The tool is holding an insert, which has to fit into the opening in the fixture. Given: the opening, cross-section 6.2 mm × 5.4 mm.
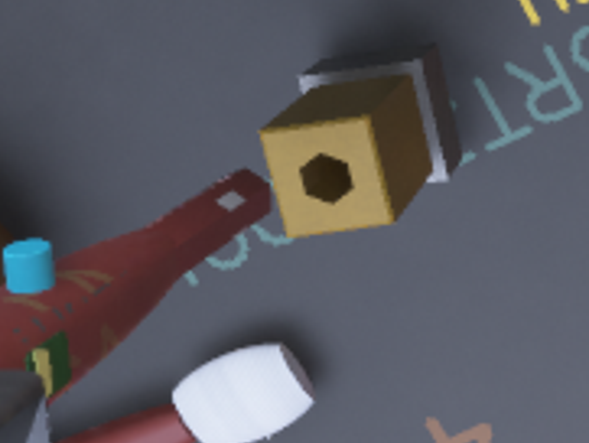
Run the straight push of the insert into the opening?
No. Swing the insert's rear end 8.4 degrees to the right, pivoting on its tip. Roll it 10.9 degrees anticlockwise, as seen from its rear end. Shift the insert 3.0 mm to the right and 3.4 mm toward the bottom of the picture. Then slide it straight in.
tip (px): (247, 194)
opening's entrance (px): (326, 178)
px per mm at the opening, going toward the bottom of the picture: 8.5
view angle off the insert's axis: 35.9 degrees
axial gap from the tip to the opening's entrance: 13.5 mm
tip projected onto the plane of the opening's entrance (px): (295, 150)
